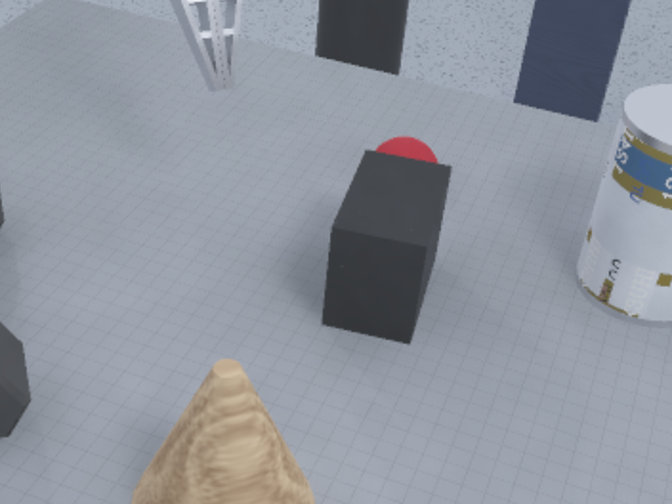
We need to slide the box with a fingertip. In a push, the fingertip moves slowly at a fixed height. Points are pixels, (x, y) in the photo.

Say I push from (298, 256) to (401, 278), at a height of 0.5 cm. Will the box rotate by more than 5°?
Yes

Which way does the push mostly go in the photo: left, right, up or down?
right
